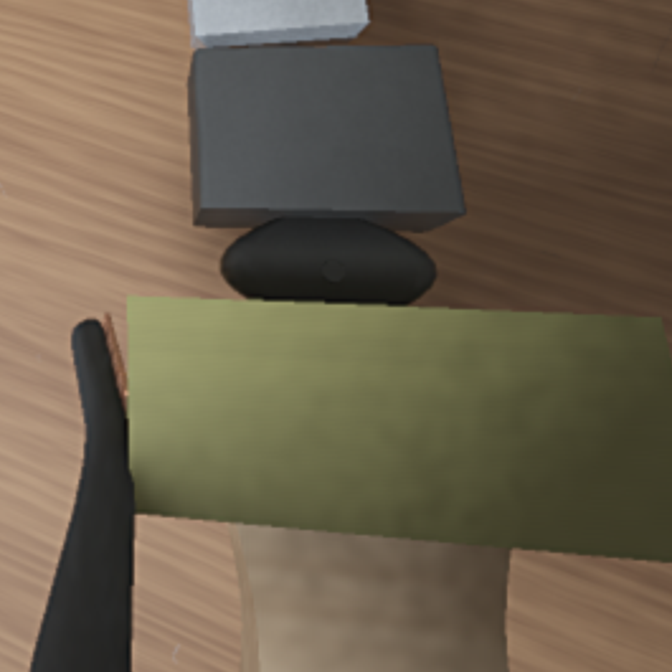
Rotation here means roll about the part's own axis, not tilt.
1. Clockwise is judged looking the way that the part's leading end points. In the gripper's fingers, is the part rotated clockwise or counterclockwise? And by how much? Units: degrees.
counterclockwise, 10 degrees

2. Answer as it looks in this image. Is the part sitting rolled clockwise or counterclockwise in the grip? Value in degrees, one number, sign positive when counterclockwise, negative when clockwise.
10

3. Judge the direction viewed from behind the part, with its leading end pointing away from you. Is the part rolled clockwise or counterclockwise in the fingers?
counterclockwise

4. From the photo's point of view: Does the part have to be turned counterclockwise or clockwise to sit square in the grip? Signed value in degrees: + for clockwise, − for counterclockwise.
10
